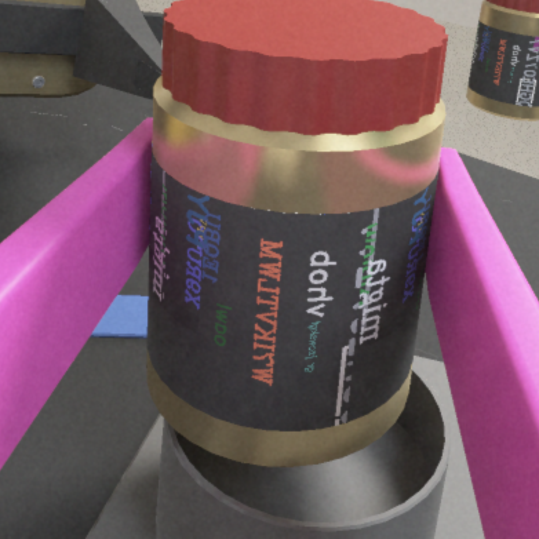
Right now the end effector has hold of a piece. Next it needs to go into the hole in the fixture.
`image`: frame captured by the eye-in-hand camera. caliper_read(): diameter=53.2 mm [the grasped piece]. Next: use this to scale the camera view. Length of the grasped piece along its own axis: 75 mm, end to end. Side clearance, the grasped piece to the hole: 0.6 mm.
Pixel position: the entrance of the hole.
(309, 407)

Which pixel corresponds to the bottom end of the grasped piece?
(278, 371)

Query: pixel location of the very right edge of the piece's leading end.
(397, 384)

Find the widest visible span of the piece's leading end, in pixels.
242 px

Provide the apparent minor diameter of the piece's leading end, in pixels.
165 px

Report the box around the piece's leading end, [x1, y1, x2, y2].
[156, 300, 398, 466]

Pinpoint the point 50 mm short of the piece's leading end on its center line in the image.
(296, 146)

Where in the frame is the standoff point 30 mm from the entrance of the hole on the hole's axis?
(326, 273)

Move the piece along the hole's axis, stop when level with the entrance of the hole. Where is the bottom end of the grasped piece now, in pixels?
(276, 387)

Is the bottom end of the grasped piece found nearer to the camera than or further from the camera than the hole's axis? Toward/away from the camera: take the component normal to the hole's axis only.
further

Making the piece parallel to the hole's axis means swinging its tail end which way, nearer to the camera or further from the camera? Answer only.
further

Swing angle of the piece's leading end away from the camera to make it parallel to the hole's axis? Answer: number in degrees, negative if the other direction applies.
-2

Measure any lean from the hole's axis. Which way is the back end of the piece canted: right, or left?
It's canted left.

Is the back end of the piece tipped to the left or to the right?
left

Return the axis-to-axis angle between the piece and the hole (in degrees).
2°
